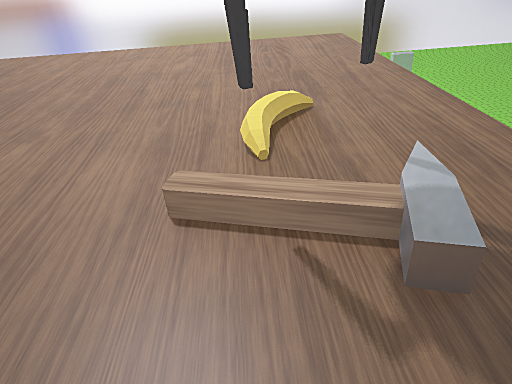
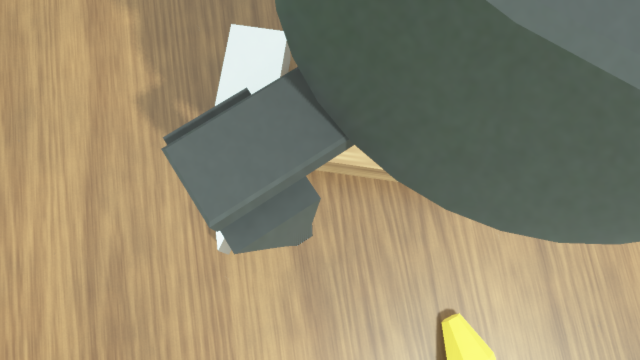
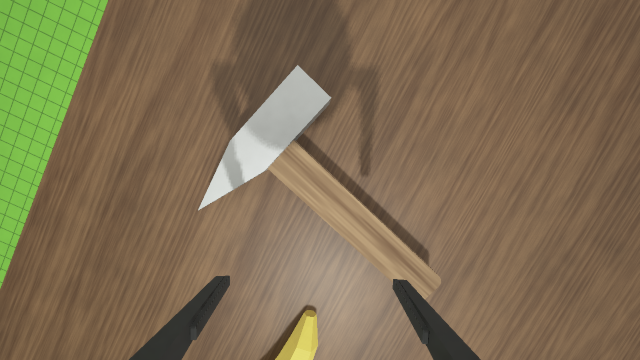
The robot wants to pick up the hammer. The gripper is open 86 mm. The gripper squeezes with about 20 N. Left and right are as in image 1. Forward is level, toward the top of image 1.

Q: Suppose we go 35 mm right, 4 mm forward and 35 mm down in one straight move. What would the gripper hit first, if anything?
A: Nothing
